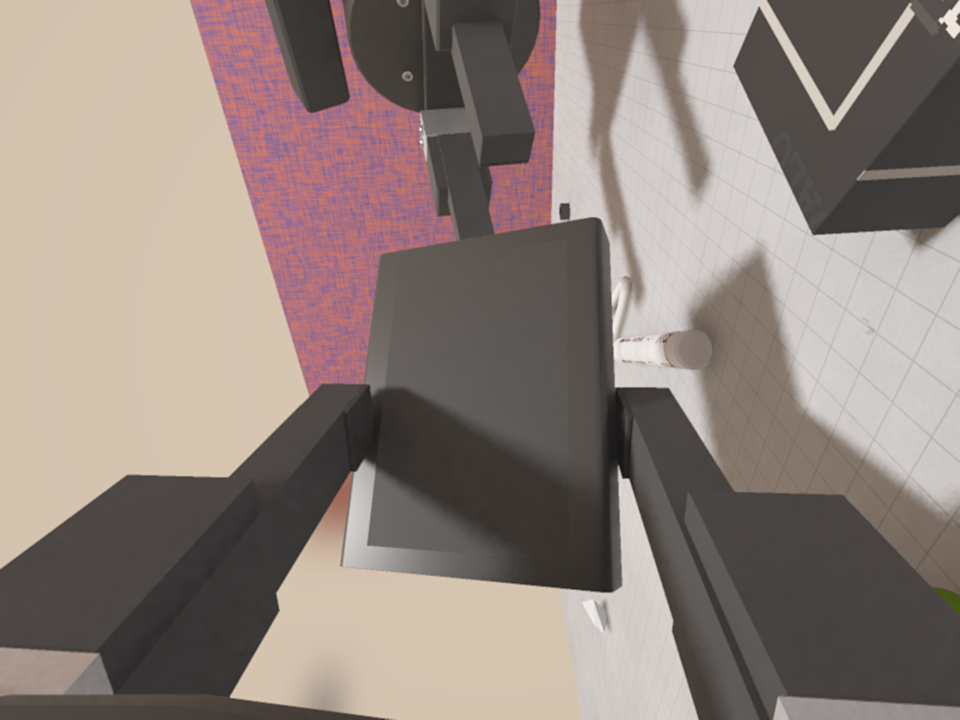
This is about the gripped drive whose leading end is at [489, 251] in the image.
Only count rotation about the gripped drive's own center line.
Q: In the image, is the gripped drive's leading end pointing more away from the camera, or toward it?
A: away

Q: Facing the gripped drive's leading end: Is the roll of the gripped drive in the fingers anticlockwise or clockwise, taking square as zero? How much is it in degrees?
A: clockwise, 18°

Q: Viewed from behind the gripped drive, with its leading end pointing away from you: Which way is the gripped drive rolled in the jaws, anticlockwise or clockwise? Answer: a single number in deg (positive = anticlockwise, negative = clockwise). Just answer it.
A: +18

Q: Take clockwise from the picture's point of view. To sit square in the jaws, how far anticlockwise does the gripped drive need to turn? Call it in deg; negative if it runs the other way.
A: -18

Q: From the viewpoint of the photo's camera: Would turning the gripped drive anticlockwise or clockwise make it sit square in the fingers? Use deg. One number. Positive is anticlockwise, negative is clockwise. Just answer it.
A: -18
